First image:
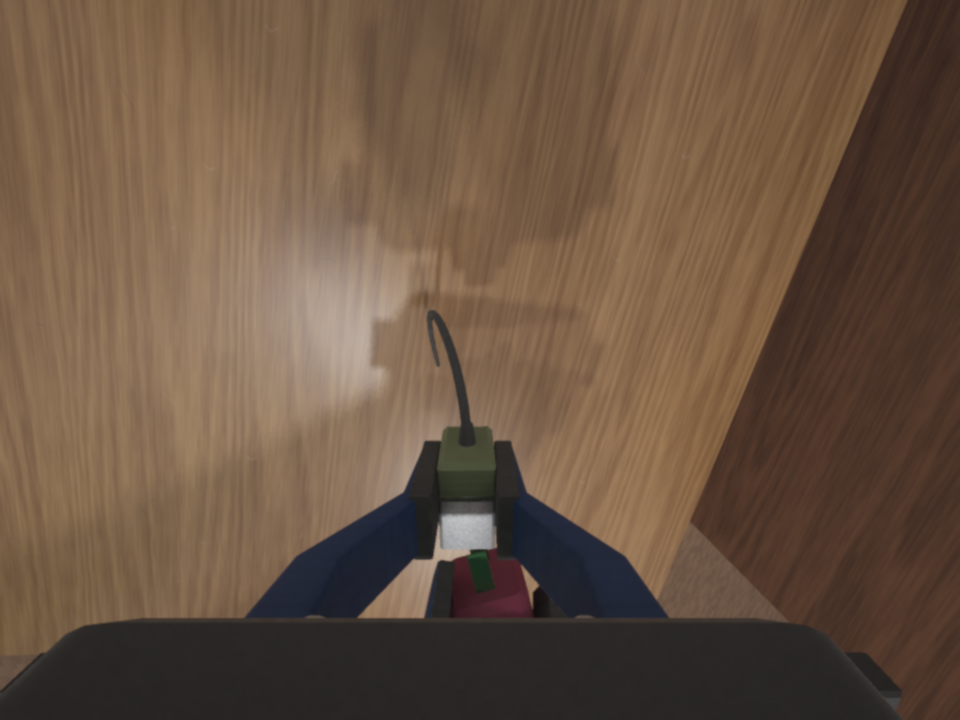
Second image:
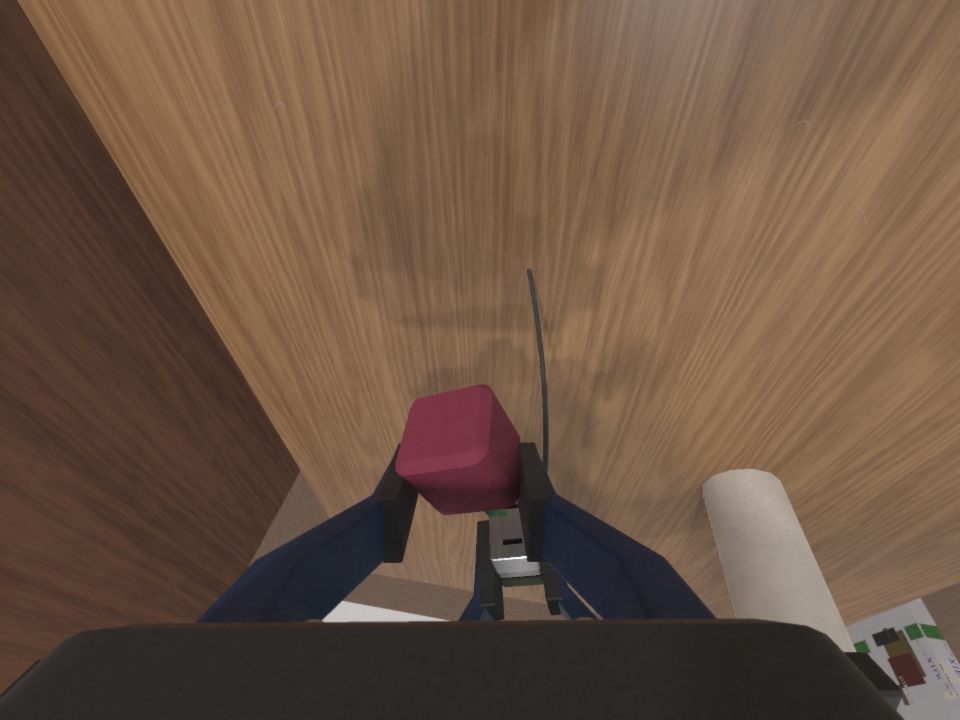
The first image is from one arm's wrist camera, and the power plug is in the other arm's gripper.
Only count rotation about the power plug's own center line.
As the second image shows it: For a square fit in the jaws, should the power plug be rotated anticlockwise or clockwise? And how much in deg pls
anticlockwise, 6°
